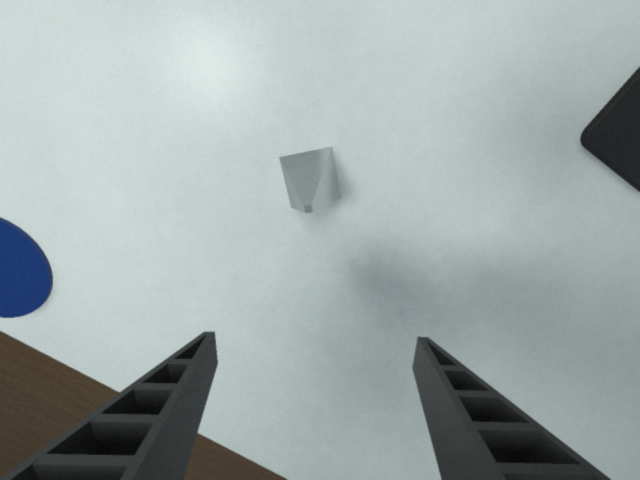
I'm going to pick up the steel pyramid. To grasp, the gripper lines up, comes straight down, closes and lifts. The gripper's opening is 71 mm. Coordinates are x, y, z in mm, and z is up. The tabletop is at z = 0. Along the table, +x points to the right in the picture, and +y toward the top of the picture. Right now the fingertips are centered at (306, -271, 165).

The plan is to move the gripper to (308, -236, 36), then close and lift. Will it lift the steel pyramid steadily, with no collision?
Yes.

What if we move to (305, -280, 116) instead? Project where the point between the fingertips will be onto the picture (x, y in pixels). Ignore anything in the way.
(315, 298)

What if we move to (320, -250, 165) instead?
(358, 301)

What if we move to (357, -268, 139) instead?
(437, 304)

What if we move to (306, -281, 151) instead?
(316, 347)
